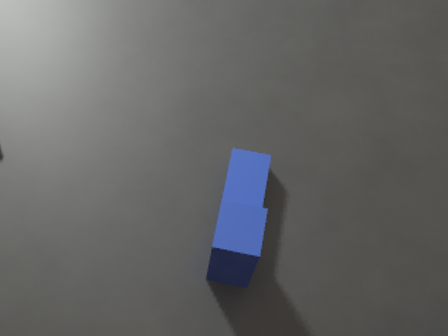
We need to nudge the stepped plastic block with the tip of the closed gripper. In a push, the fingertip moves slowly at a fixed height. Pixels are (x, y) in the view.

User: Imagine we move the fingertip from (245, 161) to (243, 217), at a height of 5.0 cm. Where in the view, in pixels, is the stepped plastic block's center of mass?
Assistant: (238, 227)

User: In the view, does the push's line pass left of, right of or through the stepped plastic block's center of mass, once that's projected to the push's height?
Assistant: Through it

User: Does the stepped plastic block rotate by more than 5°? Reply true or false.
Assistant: false
